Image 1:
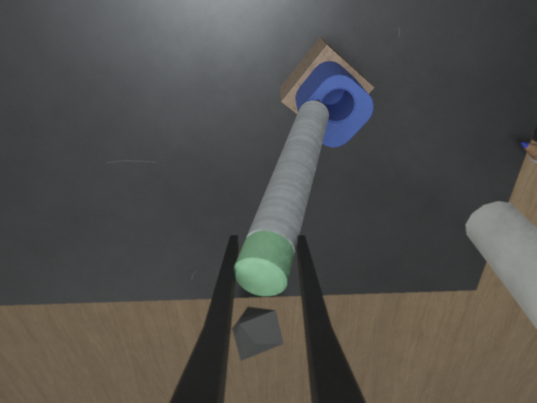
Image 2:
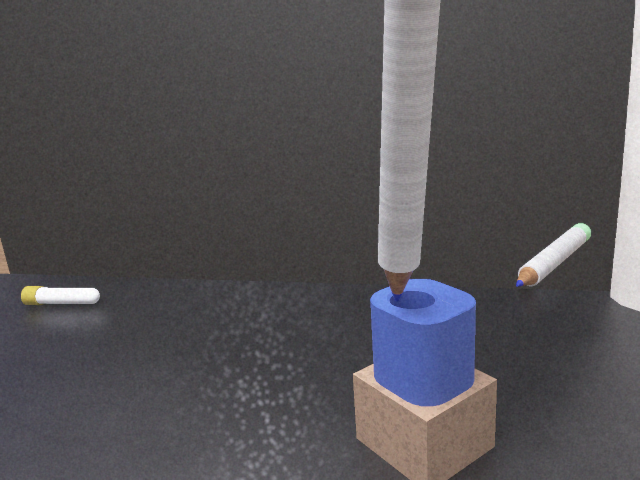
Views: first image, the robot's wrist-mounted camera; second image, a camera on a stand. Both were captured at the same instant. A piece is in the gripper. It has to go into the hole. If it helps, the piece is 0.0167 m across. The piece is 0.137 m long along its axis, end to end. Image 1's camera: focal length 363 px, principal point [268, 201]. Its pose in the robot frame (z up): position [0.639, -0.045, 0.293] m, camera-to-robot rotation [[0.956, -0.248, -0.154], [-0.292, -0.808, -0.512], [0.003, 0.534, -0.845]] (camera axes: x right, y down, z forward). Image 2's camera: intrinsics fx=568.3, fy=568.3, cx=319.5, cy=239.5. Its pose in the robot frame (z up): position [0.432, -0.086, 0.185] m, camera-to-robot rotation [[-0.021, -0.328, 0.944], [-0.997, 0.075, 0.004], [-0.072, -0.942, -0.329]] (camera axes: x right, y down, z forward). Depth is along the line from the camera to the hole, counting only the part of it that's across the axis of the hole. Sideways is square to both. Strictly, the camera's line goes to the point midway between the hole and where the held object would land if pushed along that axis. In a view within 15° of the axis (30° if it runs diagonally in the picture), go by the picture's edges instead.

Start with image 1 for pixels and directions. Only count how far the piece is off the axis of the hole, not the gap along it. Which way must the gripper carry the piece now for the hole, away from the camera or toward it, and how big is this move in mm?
Away from the camera, 10.4 mm.

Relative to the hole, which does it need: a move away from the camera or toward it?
away

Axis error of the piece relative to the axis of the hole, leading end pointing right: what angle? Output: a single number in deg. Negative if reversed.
15

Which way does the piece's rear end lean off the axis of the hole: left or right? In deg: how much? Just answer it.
Left, 15°
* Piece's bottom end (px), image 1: [318, 100]
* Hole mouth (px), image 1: [338, 106]
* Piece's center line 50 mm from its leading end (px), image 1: [304, 141]
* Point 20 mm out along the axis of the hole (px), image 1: [344, 117]
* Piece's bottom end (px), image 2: [396, 300]
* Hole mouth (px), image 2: [412, 297]
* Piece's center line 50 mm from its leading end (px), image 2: [402, 196]
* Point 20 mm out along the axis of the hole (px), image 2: [411, 255]
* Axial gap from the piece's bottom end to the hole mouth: 4.6 mm
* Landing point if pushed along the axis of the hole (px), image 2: [397, 310]
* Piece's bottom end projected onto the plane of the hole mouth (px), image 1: [317, 98]

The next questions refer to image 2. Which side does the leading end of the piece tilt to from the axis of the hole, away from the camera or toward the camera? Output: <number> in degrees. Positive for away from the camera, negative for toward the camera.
14

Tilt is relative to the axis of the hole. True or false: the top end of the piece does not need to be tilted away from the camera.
False
